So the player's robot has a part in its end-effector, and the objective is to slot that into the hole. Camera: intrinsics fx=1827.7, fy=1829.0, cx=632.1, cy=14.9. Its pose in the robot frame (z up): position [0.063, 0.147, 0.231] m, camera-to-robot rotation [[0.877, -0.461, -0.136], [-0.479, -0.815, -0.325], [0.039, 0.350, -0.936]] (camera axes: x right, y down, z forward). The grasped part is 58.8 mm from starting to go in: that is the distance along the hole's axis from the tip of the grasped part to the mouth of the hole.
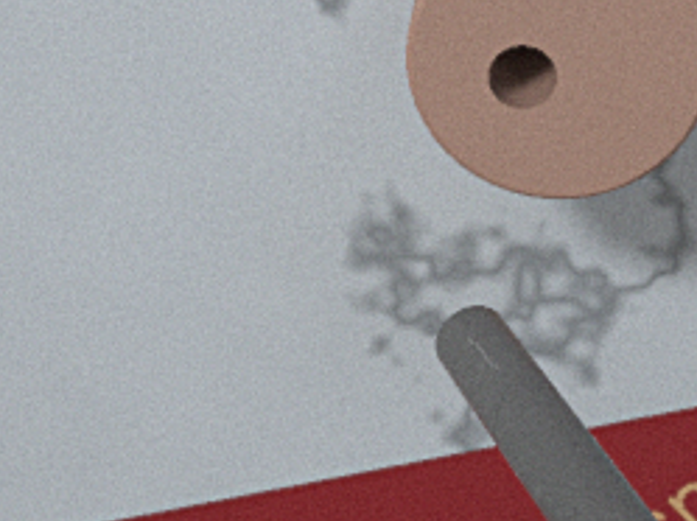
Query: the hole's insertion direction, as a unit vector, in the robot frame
[0.00, 0.00, -1.00]
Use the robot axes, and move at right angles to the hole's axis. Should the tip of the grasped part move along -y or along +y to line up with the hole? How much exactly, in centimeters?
-y, 0.19 cm
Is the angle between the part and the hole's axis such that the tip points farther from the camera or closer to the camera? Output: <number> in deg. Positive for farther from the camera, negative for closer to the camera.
3
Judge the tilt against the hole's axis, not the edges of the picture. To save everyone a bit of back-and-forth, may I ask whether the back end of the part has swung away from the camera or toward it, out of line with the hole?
Toward
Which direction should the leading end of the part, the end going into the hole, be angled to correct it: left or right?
right
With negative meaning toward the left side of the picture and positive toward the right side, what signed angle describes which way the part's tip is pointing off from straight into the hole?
-22°
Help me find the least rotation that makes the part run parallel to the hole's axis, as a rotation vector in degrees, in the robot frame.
[-10, -19, 0]
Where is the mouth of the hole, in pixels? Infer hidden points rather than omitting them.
[522, 77]
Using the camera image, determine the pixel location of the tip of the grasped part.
[468, 336]
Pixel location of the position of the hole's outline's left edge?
[488, 75]
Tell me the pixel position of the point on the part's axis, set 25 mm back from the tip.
[579, 490]
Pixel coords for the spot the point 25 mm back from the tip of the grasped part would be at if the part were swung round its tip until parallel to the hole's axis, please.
[453, 512]
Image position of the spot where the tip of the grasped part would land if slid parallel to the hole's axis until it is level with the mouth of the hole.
[491, 76]
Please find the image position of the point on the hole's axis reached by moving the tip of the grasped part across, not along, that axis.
[510, 337]
